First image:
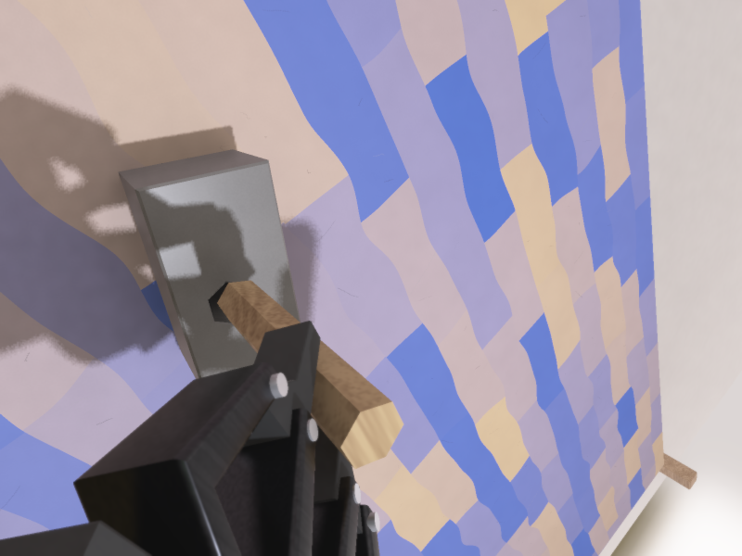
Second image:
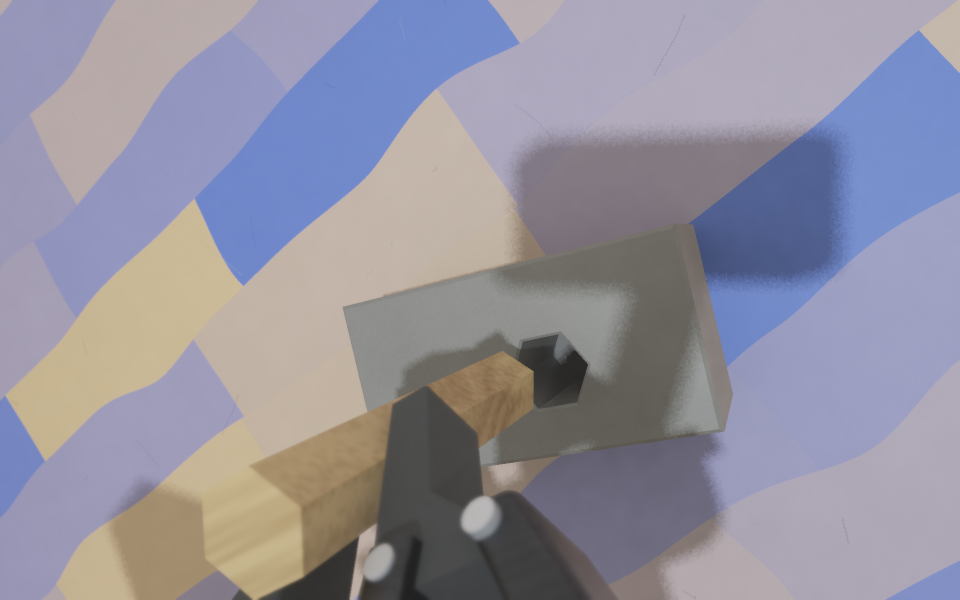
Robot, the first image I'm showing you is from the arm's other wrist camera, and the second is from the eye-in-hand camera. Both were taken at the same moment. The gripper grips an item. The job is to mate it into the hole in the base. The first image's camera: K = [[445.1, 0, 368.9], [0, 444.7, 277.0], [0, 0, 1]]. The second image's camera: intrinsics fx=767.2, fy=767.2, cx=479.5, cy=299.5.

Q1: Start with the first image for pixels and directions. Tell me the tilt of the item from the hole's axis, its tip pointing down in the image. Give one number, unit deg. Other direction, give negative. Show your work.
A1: Tip at [240, 300]
50 mm back along its center line: [294, 355]
If it were straight, that would be at [296, 358]
The difference has a component of 3.2 px up in the image
At about 2.81 px/mm, that's 3.2 / 2.81 = 1.1 mm
Its rear end leans asin(1.1 / 50) = 1° that way, so its tip points down in the image
Answer: 1
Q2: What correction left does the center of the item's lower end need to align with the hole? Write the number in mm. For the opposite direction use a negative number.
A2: -0.8
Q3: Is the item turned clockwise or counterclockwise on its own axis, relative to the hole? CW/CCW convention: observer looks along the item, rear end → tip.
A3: counterclockwise
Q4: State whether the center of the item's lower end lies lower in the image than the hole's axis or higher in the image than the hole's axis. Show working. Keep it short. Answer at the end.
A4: Tip at [240, 300], hole at [232, 303]
Gap along the axis ≈ 14.1 mm
Pushed straight in, it lands at [228, 288]
Its miss has a component of 16.5 px up in the image
Scale that way ≈ 2.18 px/mm
Offset = 16.5 / 2.18 = 7.6 mm
Answer: higher
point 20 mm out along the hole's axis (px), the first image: [249, 322]
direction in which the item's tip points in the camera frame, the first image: [-0.56, -0.30, 0.77]
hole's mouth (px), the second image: [548, 372]
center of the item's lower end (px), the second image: [502, 387]
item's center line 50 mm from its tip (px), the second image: [405, 444]
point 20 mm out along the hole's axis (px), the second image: [525, 387]
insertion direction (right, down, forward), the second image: [0.35, -0.09, 0.93]
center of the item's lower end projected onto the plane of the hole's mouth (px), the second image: [520, 377]
